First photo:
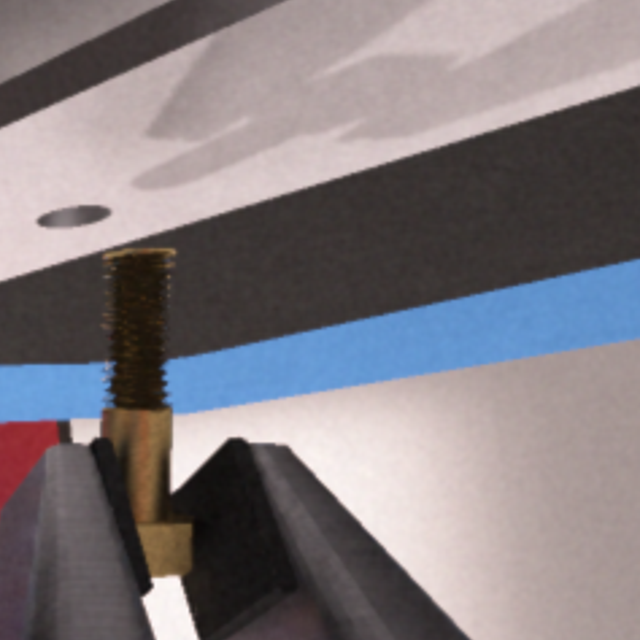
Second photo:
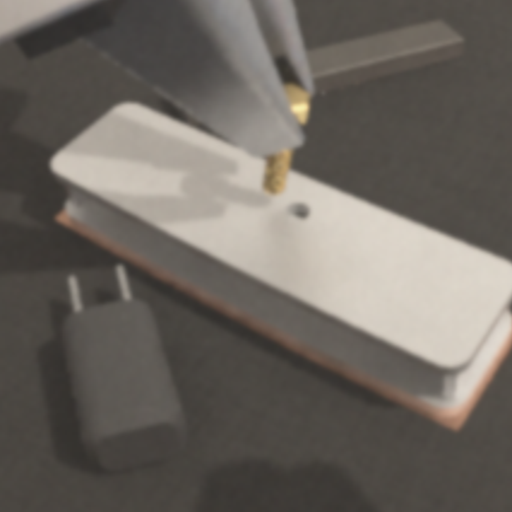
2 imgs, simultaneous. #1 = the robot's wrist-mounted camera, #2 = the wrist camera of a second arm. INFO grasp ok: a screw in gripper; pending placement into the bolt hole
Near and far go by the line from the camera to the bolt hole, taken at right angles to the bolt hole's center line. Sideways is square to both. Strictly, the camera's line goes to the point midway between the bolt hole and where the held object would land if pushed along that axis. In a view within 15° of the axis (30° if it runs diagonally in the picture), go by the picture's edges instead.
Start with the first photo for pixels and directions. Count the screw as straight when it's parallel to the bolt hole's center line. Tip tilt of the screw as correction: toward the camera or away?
As correction, the tip should be tilted 12° away from the camera.

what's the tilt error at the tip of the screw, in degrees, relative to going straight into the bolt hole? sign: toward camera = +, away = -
+12°

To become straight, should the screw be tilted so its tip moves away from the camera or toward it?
It should be tilted so its tip moves away from the camera.

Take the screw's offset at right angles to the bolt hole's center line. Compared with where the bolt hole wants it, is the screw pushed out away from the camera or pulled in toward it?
Pulled in

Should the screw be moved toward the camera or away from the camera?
away from the camera

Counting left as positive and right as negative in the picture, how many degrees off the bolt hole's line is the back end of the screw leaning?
3°

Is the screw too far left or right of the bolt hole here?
right

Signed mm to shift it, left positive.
5 mm

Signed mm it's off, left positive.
-5 mm
